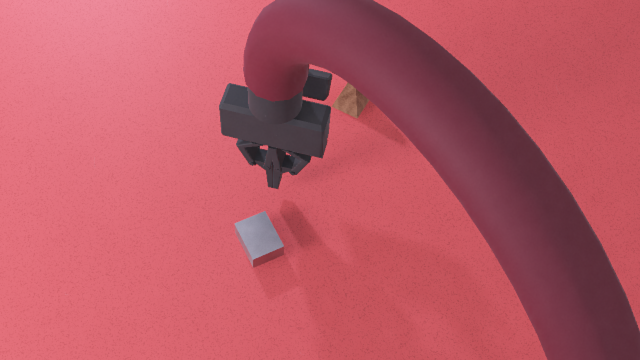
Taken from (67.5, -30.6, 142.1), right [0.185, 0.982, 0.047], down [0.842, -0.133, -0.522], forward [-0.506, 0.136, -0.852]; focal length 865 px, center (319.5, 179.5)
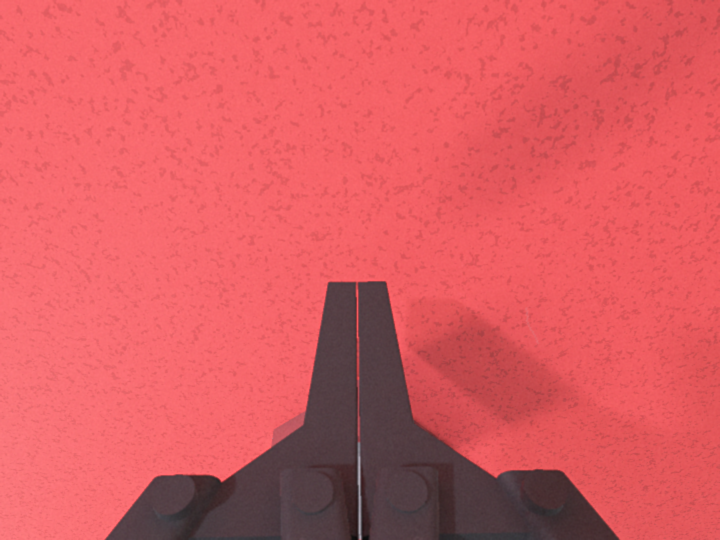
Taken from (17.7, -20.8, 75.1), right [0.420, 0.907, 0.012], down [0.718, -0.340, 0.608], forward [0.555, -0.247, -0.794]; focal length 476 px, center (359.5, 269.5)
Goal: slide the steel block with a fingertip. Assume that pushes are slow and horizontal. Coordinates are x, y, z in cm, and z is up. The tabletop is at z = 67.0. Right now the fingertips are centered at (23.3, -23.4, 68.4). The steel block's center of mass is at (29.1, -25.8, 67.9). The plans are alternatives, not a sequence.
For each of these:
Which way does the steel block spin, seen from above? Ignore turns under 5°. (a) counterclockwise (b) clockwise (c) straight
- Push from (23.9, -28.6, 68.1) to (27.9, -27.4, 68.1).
a
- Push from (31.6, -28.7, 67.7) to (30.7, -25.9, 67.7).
a
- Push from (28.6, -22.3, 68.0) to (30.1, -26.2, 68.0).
b
